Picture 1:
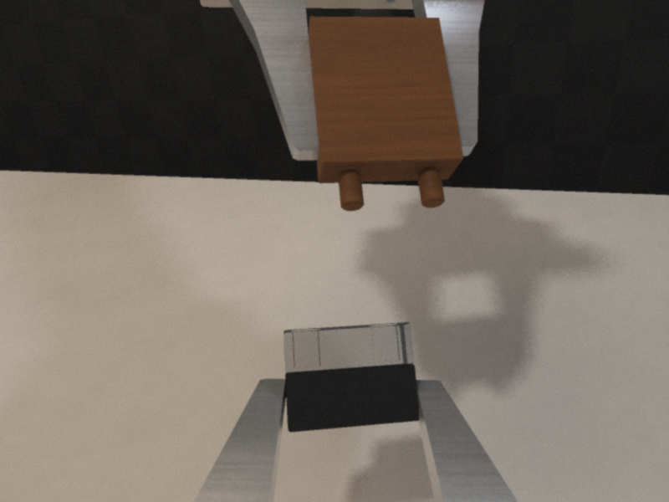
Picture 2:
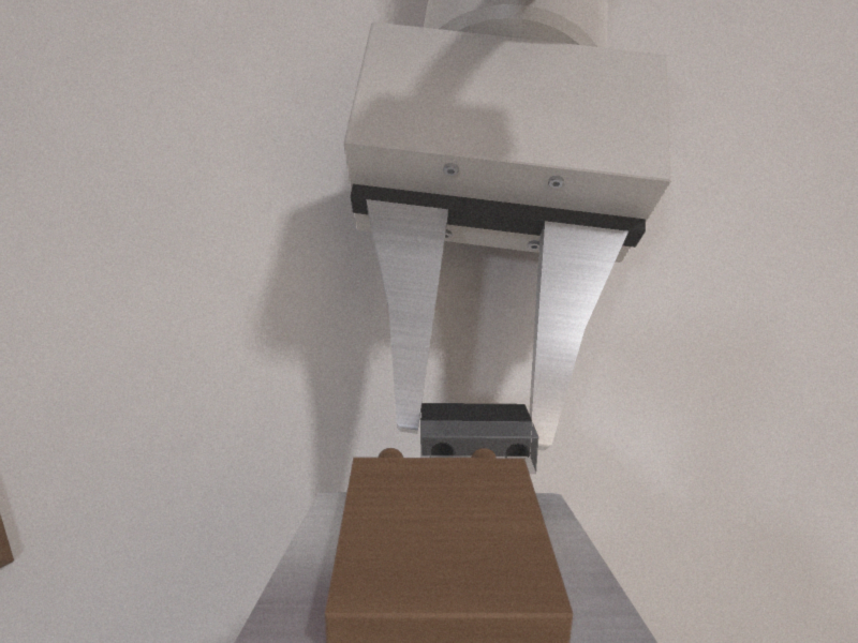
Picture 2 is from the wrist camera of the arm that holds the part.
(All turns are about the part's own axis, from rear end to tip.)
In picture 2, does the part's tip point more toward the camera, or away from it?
away
